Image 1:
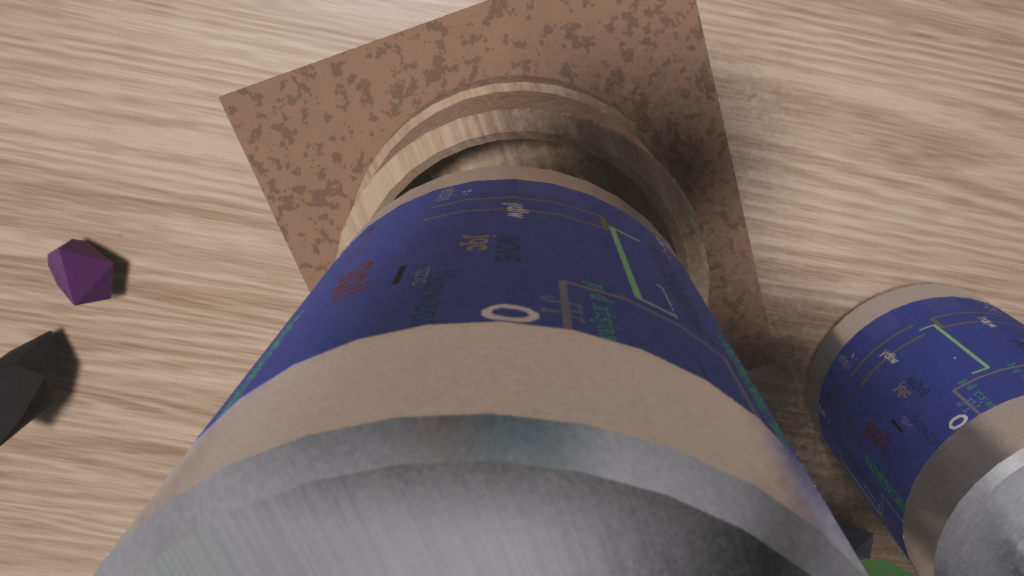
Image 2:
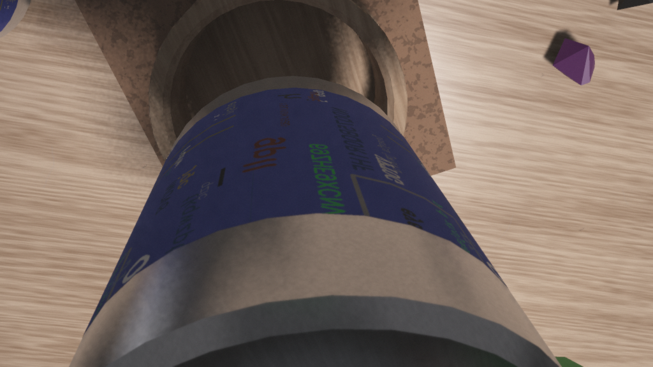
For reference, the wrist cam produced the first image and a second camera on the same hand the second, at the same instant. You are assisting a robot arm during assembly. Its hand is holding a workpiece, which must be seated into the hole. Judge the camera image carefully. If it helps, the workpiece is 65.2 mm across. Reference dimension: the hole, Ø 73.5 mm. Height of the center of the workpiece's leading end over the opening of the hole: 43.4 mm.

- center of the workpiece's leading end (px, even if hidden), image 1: [509, 351]
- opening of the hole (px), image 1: [521, 299]
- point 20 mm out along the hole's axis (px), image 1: [524, 337]
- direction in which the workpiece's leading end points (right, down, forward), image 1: [0.02, -0.35, 0.94]
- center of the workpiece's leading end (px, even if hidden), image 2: [292, 196]
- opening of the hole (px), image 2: [280, 116]
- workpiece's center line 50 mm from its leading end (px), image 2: [304, 334]
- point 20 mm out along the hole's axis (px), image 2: [279, 136]
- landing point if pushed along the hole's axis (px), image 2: [291, 140]
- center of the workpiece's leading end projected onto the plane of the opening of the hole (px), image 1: [507, 264]

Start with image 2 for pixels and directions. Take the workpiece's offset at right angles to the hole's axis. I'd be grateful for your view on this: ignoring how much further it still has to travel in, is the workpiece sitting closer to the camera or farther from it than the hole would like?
farther

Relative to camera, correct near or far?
Near

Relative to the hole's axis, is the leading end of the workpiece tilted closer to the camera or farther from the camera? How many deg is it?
closer, 2°

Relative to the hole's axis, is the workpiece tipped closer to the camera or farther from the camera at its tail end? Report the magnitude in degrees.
farther, 2°

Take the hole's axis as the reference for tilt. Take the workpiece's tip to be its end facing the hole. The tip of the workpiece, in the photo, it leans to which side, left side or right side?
left

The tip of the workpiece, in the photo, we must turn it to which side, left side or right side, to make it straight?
right

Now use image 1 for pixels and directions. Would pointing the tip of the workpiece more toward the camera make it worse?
No

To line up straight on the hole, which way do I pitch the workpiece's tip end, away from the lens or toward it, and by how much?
Toward the lens, 2°
